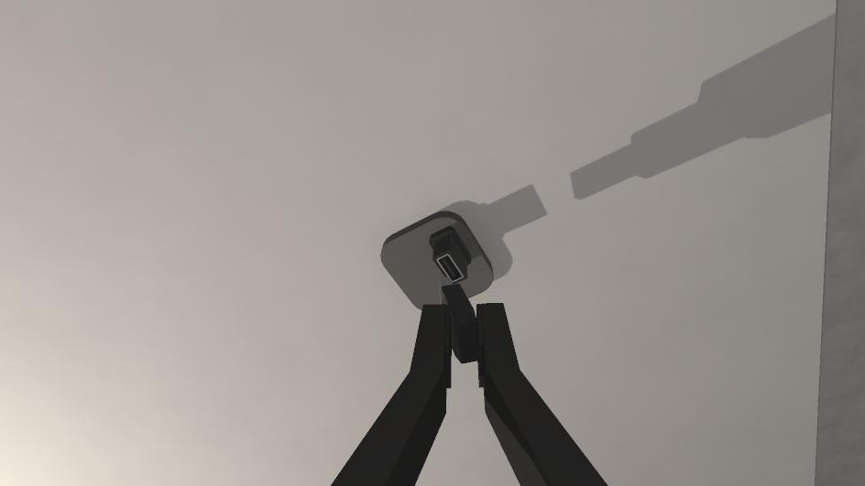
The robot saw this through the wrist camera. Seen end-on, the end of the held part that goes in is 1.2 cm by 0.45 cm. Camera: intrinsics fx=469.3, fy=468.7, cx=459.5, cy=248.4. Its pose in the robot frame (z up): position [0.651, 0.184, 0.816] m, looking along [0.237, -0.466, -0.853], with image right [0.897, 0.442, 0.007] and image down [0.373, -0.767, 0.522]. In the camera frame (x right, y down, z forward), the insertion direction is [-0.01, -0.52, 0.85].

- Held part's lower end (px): [444, 290]
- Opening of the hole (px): [450, 268]
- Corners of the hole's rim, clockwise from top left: [437, 259], [447, 255], [462, 276], [452, 281]
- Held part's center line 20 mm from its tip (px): [456, 316]
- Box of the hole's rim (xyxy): [437, 255, 462, 281]
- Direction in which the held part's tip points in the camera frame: [-0.24, -0.38, 0.89]
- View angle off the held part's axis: 30°
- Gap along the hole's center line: 12.2 mm
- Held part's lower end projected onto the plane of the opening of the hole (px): [445, 273]
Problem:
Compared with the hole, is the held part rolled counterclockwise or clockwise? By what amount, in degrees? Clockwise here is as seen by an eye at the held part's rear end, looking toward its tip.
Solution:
28° clockwise
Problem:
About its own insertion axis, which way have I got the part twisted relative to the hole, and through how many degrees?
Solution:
Clockwise, through 28 degrees.
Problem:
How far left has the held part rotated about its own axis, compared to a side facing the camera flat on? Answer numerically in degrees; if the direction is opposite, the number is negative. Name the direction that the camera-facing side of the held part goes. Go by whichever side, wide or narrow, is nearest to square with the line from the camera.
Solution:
-19
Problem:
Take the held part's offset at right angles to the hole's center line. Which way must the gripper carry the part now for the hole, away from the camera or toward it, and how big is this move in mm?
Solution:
Toward the camera, 2.5 mm.
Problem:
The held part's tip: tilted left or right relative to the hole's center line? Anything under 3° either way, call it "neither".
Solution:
Left
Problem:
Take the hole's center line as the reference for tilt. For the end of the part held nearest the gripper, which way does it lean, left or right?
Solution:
right
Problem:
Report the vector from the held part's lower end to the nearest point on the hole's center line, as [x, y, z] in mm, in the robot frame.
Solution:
[0.8, 3.2, 0.0]
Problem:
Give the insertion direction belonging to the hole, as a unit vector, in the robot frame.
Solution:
[0.00, 0.00, -1.00]
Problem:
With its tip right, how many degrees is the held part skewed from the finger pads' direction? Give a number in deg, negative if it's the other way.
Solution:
-14
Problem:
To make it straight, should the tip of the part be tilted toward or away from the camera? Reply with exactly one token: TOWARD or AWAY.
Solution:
TOWARD
